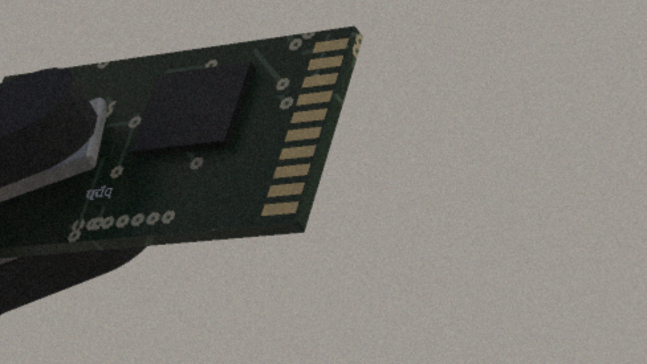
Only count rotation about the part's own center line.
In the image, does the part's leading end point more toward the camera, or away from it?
toward
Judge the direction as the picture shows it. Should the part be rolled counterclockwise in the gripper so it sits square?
no
